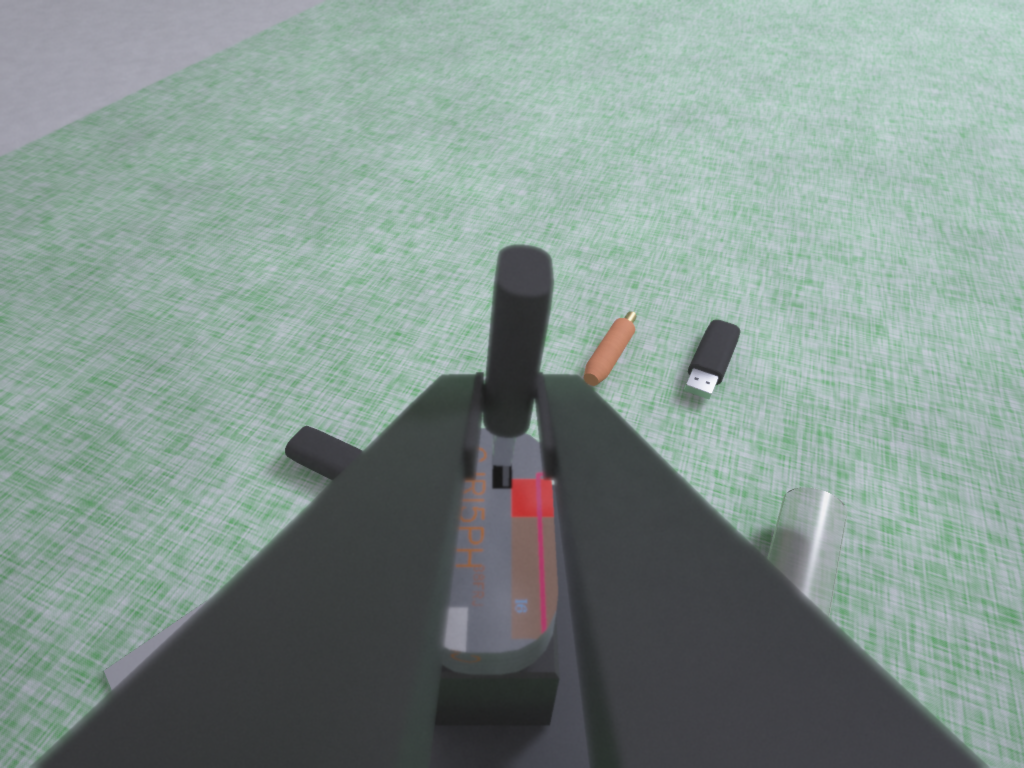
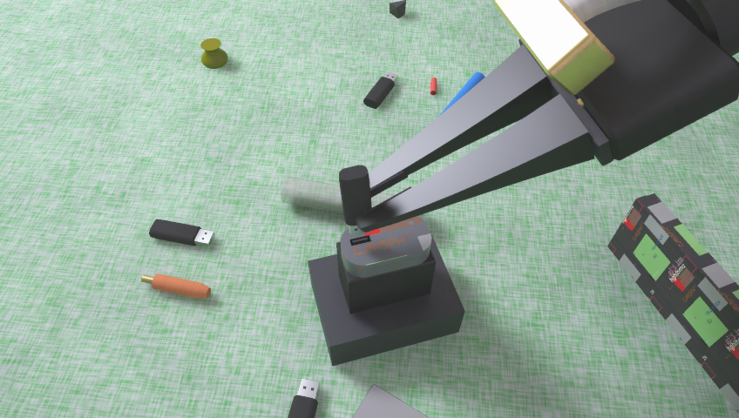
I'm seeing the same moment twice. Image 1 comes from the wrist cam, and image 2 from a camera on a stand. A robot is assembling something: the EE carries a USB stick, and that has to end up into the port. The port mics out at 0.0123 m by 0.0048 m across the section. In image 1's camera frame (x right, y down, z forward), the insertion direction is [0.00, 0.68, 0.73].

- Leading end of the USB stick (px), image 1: (501, 445)
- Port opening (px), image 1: (502, 467)
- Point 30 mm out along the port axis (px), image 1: (500, 383)
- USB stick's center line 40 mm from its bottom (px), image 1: (520, 308)
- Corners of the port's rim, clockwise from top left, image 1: (492, 446), (512, 446), (512, 489), (491, 489)
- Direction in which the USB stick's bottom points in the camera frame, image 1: [-0.09, 0.71, 0.70]
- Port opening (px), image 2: (360, 240)
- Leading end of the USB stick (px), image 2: (360, 232)
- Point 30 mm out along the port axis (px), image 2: (359, 209)
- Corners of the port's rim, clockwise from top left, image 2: (349, 239), (369, 235), (371, 241), (351, 245)
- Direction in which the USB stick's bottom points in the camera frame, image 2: [0.06, 0.68, 0.73]
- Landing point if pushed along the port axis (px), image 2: (360, 240)
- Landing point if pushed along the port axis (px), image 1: (502, 467)
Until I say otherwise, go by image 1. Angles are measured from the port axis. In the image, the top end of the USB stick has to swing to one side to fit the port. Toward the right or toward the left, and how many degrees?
Toward the left, 5°
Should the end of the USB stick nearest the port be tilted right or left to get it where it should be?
right
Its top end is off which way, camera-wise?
Away from the camera.
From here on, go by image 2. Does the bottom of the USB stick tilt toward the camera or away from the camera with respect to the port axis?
Toward
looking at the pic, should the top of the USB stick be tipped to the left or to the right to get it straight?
right
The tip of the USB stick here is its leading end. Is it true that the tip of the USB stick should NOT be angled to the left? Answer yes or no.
no
